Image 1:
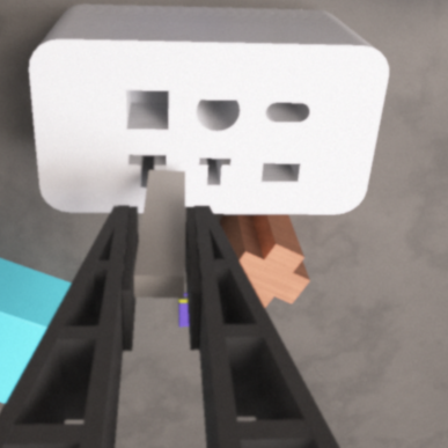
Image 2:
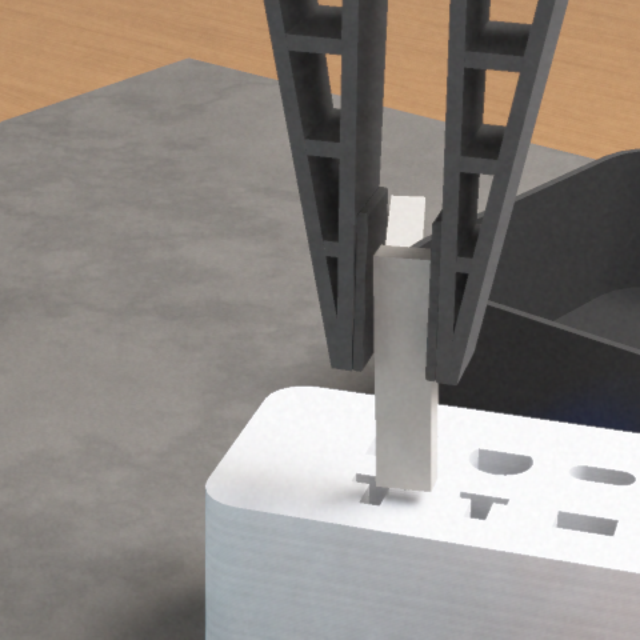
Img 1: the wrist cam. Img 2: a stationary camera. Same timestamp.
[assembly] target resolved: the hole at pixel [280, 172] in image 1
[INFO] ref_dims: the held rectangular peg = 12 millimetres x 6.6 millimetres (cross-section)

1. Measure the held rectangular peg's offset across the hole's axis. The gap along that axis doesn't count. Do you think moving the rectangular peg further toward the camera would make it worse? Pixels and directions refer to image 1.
Yes
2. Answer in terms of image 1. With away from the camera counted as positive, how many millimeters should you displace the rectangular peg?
8.2 mm
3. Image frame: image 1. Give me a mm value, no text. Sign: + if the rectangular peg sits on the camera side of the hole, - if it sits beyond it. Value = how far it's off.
8.2
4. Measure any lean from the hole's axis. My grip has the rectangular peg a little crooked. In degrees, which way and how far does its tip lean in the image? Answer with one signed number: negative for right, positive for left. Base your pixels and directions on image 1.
-2°
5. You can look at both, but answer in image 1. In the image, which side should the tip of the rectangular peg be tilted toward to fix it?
Left
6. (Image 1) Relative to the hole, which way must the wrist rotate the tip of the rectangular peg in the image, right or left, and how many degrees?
Left, 2 degrees
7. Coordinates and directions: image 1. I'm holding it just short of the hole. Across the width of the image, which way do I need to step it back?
To the right.
